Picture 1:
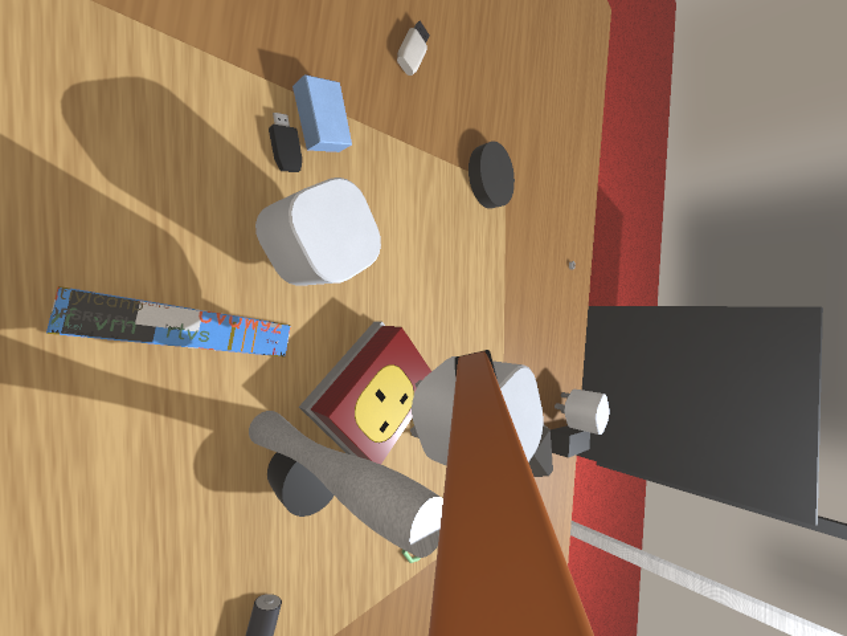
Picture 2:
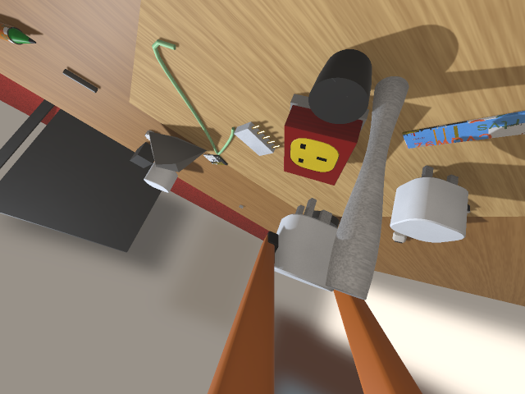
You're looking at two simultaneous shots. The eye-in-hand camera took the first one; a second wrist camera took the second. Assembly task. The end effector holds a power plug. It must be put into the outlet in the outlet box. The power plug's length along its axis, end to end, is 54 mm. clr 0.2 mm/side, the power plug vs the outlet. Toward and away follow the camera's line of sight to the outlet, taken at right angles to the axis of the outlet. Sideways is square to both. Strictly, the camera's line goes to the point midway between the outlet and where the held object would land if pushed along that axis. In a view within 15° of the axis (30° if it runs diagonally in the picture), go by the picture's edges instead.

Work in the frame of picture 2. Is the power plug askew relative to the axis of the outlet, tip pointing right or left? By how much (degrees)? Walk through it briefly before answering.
Tip at (317, 207)
50 mm back along its center line: (298, 272)
If it were straight, that would be at (298, 272)
The difference has a component of 0.0 px left
At about 1.49 px/mm, that's 0.0 / 1.49 = 0.0 mm
Its rear end leans asin(0.0 / 50) = 0° that way
Answer: 0°
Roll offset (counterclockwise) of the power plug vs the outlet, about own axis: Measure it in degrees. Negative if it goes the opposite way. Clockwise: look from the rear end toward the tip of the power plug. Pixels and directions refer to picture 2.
-17
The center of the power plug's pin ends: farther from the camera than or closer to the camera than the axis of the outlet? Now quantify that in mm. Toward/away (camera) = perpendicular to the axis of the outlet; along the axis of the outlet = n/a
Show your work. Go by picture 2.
Picture 2: tip at (317, 207), outlet at (312, 156)
Picture 1: tip at (423, 400), outlet at (386, 403)
Let g be the gap along the axis, d the offset away from picture 2's camera, and s the offset to the right in picture 2
s ≈ 15.9 mm
In picture 2 it looks 35.3 mm out along the axis: 0.85 g + 0.53 d - 0.03 s = 35.3
In picture 1 it looks -6.6 mm across the axis (down is positive): -0.9 d - 0.43 s = -6.6
Solving: g = 42.3 mm, d = -0.3 mm
Answer: Closer, 0.3 mm
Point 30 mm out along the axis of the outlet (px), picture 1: (420, 413)
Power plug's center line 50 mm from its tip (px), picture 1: (508, 423)
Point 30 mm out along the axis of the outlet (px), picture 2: (302, 188)
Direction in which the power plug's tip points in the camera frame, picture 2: [0.35, -0.88, 0.31]
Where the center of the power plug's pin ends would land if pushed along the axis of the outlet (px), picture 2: (331, 161)
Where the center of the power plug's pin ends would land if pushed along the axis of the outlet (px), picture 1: (372, 387)
